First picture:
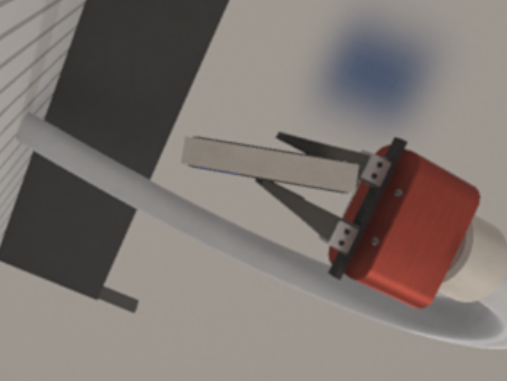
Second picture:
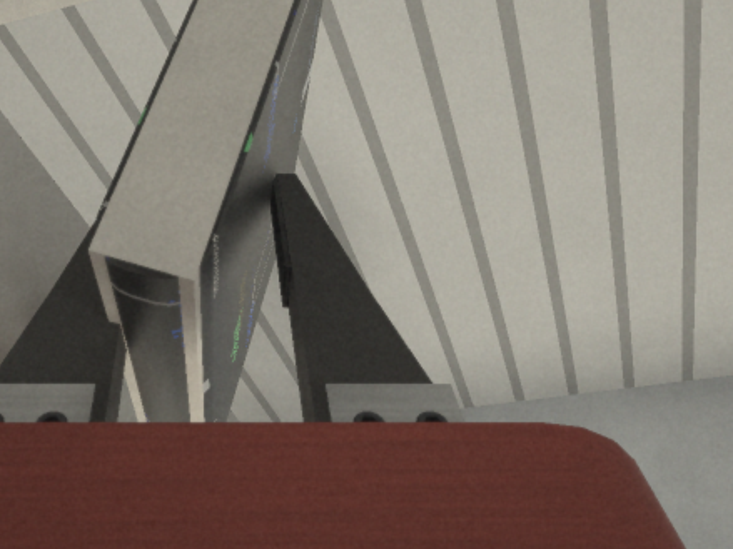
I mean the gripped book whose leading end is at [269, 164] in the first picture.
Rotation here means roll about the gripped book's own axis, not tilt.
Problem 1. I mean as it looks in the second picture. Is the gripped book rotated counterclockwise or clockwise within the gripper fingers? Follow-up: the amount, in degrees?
clockwise, 17.4°
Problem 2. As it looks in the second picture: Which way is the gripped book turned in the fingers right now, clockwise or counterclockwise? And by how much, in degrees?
clockwise, 17.4°
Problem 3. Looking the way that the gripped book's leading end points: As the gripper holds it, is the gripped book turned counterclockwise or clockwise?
clockwise
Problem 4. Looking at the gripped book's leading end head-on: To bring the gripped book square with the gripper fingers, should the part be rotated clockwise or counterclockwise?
clockwise
